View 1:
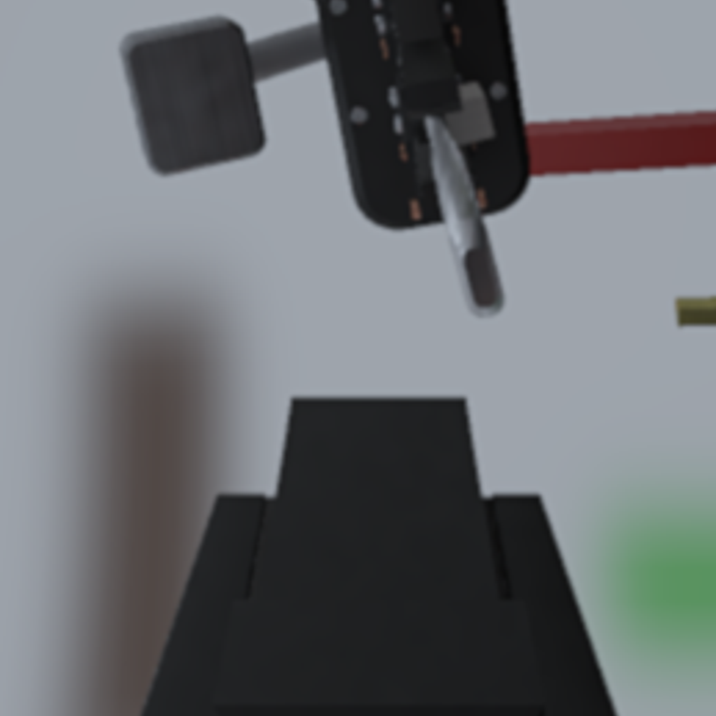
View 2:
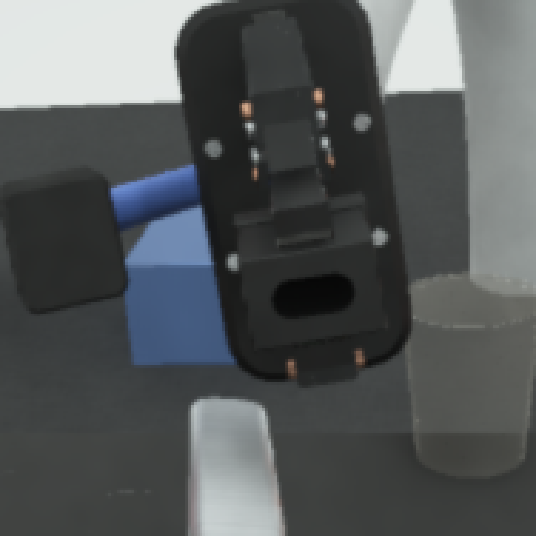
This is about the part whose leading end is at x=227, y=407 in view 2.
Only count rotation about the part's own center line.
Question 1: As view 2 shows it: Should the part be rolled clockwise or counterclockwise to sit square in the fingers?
counterclockwise
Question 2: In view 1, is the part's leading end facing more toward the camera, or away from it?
toward
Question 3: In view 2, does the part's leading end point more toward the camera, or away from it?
away
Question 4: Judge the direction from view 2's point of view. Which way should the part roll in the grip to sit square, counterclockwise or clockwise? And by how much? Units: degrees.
counterclockwise, 5 degrees
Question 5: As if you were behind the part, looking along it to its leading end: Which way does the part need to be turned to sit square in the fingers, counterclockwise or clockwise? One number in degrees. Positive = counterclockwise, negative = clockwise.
5
